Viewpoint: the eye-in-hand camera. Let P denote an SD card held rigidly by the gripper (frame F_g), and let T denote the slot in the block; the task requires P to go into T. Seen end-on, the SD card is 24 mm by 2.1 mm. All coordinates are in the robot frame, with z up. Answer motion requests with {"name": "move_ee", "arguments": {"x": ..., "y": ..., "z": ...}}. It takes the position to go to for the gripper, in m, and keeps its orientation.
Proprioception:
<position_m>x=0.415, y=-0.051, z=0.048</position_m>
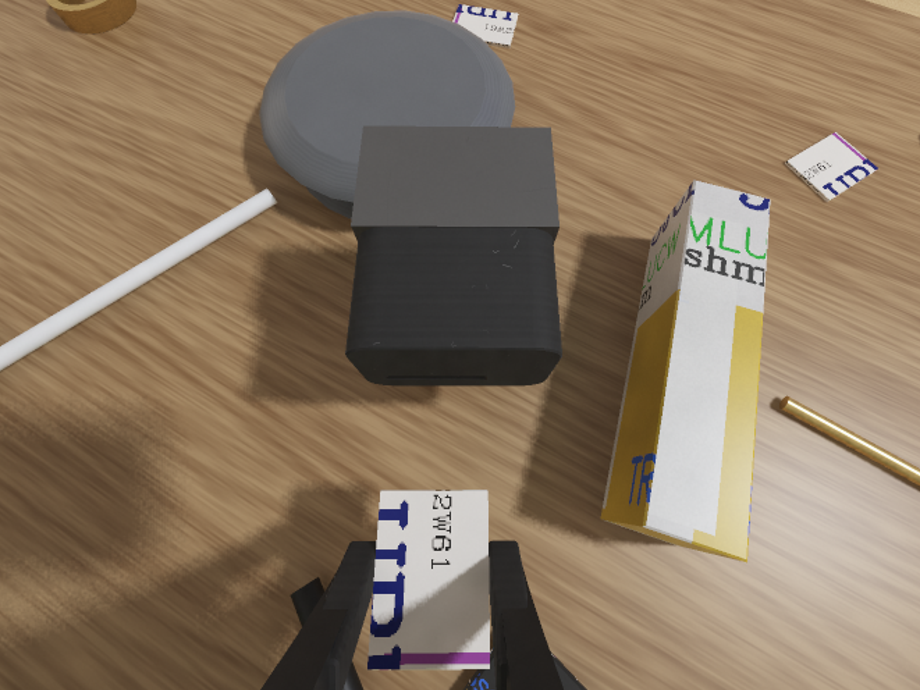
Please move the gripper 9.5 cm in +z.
{"name": "move_ee", "arguments": {"x": 0.415, "y": -0.051, "z": 0.143}}
